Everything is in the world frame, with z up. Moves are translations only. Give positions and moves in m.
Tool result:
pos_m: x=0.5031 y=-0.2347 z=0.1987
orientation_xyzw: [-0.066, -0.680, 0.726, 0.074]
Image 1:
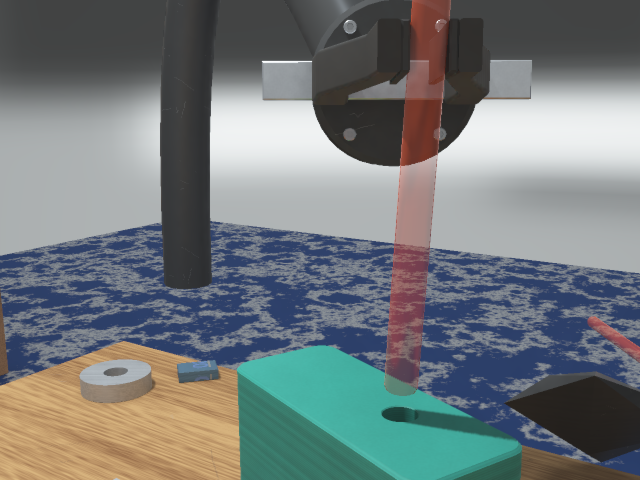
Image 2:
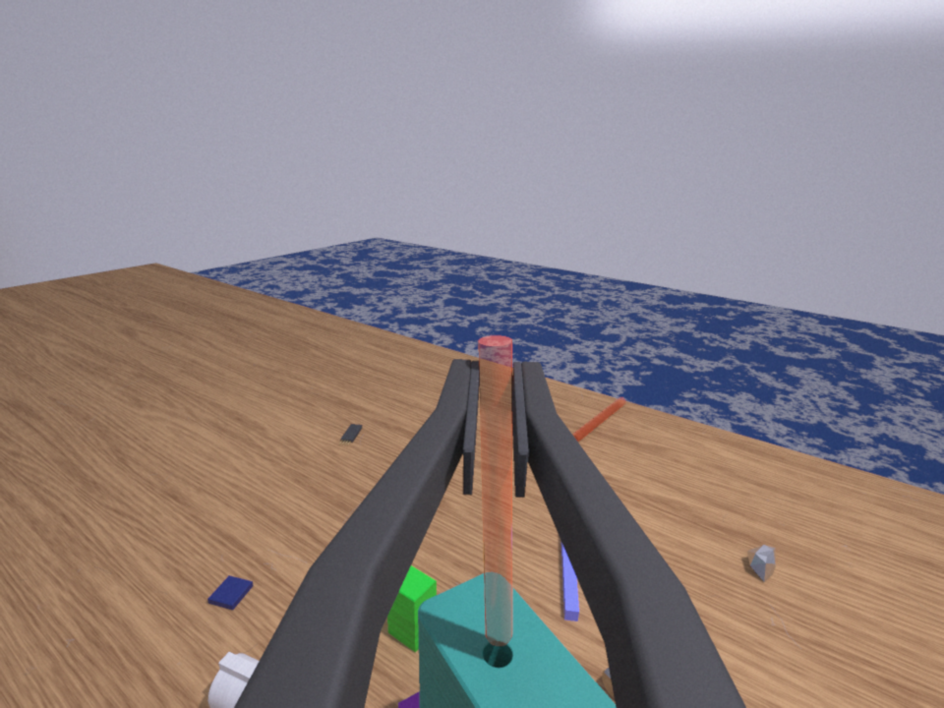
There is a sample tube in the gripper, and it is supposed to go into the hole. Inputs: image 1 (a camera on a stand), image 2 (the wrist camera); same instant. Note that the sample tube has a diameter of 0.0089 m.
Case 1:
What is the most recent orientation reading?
[-0.066, -0.680, 0.726, 0.074]
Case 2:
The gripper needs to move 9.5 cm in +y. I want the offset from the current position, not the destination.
x=0.0000 y=0.0950 z=0.0000
